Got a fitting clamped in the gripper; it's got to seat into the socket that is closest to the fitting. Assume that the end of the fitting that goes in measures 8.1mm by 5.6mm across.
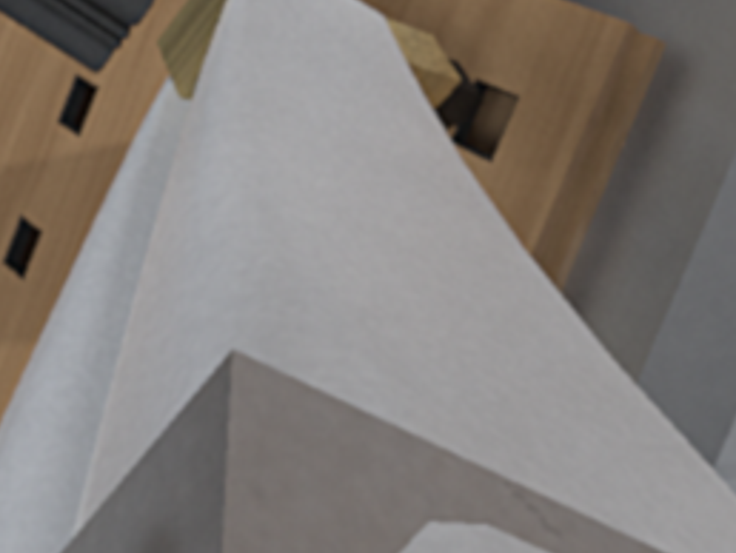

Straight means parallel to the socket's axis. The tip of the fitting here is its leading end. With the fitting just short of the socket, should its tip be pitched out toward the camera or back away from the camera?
Back away from the camera
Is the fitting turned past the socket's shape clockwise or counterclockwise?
clockwise
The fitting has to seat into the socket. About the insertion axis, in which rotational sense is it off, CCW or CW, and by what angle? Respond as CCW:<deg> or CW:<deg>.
CW:27
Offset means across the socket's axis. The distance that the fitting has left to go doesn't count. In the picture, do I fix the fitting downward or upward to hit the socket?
Fix it downward in the picture.
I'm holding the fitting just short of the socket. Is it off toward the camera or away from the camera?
It's off away from the camera.
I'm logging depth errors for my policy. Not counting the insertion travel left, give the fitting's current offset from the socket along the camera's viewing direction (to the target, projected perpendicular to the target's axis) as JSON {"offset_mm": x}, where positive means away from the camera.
{"offset_mm": 2.1}
